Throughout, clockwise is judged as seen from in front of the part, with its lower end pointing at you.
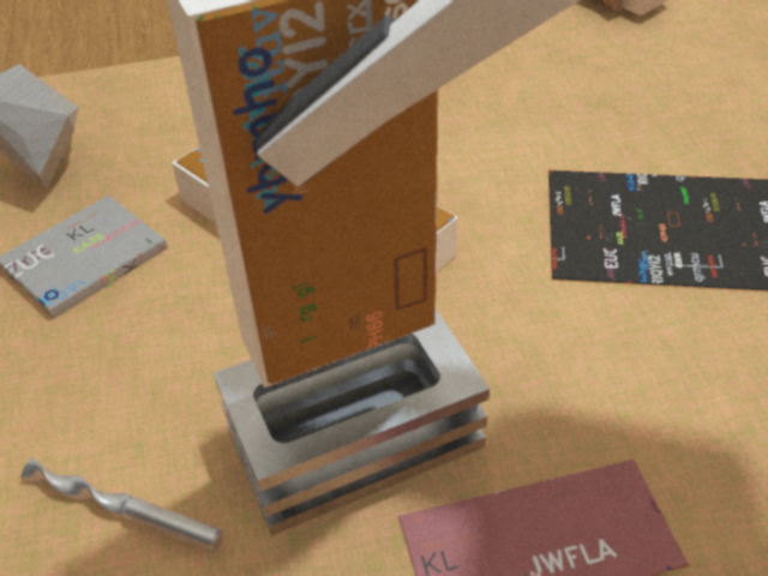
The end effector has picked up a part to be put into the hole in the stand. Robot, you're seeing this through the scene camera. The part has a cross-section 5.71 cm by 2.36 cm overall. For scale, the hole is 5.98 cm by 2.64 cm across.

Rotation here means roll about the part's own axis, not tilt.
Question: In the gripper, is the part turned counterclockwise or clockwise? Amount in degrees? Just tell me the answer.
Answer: Clockwise, 30 degrees
